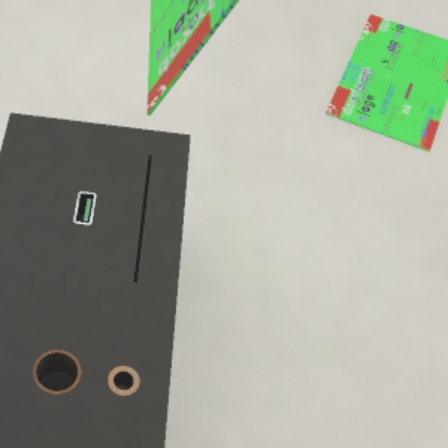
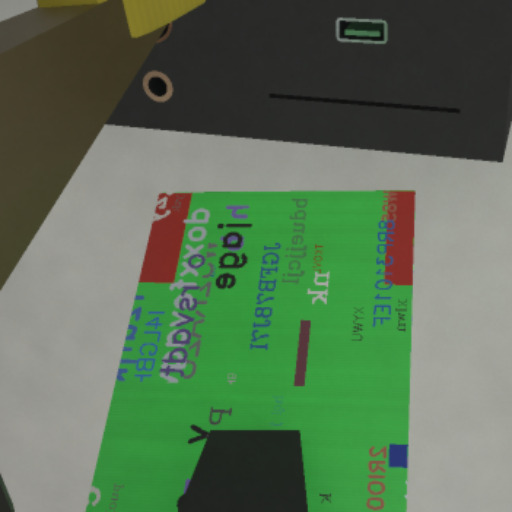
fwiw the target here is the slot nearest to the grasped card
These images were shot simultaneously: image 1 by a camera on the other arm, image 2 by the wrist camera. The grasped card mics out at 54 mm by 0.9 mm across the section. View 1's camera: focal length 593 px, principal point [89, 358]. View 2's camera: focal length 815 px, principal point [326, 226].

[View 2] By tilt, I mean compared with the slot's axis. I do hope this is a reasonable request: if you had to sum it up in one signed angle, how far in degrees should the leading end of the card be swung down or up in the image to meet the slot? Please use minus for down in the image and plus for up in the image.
-27°

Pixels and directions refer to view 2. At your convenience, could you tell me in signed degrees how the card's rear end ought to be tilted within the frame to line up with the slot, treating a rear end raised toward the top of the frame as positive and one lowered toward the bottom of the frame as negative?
+27°

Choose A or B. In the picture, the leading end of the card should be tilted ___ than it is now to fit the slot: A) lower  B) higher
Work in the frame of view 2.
A

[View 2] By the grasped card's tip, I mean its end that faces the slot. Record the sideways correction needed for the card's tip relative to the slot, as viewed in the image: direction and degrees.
Right, 9°

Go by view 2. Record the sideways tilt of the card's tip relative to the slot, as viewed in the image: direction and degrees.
Left, 9°

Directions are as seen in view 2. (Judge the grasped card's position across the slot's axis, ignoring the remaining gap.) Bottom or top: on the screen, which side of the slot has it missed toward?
top

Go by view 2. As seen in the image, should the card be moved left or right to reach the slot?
Right

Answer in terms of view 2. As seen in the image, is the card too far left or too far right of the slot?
Too far left

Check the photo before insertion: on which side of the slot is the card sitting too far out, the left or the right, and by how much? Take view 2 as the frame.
The left, 1 mm
